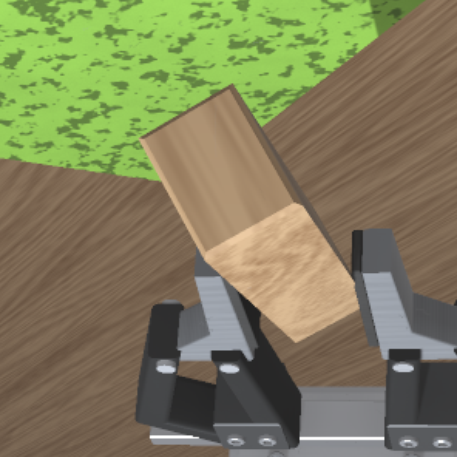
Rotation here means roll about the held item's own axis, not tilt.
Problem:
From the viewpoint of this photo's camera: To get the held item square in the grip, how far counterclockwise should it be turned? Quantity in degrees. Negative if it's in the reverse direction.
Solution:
-28
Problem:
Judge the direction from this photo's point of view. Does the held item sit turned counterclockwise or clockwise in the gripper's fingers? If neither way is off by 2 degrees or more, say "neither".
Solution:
Counterclockwise
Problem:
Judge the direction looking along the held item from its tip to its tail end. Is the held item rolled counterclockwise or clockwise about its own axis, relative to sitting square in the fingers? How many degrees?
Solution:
28 degrees counterclockwise
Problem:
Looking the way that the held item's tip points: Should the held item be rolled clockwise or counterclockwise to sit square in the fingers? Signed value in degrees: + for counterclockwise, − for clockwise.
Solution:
28
